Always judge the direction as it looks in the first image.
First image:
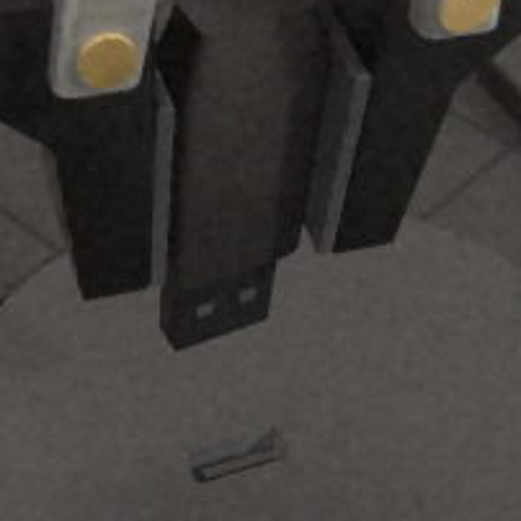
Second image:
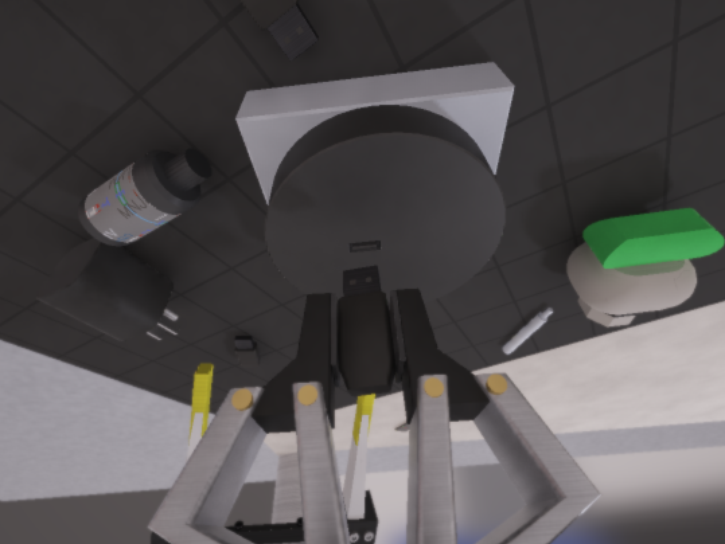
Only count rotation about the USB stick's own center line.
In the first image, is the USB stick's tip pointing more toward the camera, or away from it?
Away
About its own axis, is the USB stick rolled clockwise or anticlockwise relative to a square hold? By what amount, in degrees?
10 degrees anticlockwise
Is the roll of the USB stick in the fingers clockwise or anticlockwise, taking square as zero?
Anticlockwise
